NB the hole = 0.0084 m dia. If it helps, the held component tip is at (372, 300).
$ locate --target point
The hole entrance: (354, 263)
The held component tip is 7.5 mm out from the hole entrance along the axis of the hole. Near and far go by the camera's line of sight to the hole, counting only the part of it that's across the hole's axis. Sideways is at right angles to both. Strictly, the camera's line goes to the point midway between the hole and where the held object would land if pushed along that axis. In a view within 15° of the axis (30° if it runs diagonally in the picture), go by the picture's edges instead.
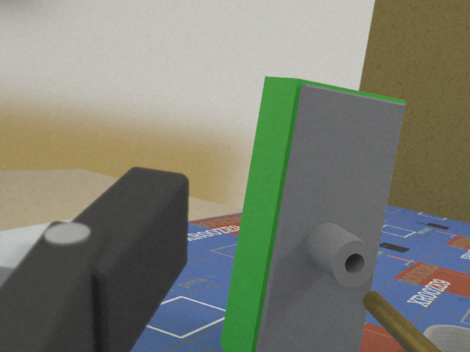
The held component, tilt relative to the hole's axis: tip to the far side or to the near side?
Far side
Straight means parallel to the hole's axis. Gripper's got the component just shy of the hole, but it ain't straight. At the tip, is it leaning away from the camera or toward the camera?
Away
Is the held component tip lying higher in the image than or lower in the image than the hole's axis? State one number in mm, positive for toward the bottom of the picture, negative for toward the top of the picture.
7.4
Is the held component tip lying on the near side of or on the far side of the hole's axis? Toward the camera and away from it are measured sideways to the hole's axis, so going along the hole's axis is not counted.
Far side
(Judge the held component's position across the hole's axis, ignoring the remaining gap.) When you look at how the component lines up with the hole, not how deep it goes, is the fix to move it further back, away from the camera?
No
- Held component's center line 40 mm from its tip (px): (414, 342)
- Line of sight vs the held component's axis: 29°
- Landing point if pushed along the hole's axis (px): (363, 294)
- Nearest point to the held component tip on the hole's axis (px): (363, 269)
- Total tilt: 6°
